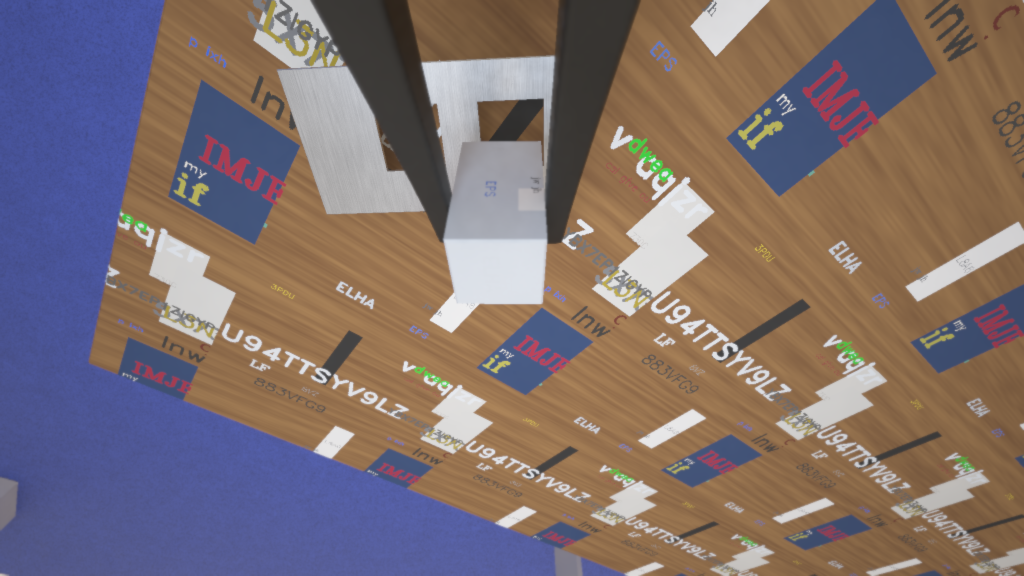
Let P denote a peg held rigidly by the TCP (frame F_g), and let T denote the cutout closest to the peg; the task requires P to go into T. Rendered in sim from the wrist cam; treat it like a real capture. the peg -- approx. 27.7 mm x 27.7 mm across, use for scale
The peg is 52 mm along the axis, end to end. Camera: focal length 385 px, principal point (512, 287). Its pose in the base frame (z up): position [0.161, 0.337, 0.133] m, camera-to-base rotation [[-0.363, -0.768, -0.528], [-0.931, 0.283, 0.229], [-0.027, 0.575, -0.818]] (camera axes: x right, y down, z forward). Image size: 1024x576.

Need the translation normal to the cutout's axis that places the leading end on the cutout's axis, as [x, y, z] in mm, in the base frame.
[4.2, -4.1, 0.0]
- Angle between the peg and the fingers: 75°
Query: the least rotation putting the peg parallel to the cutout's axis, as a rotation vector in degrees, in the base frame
[5, 14, 0]
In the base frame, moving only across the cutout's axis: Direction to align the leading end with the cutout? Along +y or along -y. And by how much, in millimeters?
-y, 4.1 mm
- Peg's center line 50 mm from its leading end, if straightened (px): (494, 235)
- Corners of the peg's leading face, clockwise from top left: (464, 142), (539, 142), (536, 202), (471, 203)
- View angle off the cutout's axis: 14°
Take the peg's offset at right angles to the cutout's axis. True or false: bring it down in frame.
False
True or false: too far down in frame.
True
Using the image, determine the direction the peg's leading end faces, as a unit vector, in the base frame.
[0.24, -0.08, -0.97]
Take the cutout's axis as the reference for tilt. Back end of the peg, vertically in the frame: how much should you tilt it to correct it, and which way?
15°, up
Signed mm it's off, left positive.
2.3 mm
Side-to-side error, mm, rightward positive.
-2.3 mm
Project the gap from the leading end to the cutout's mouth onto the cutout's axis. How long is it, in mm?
Can't tell exactly from nearly end-on: probably 25 to 45 mm. A side view would settle it.
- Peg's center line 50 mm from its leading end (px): (497, 271)
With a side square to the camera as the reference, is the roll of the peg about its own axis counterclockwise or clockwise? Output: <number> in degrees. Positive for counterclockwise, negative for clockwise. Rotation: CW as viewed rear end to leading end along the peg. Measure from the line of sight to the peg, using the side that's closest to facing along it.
5
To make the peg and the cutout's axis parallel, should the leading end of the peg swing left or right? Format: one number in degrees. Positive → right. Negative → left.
1
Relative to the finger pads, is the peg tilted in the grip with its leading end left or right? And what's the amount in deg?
0°
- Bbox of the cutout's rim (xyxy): [477, 98, 543, 168]
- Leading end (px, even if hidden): (503, 174)
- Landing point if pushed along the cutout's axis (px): (506, 147)
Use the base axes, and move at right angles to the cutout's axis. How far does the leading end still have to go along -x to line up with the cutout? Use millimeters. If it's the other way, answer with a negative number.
-4.2
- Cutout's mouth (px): (511, 135)
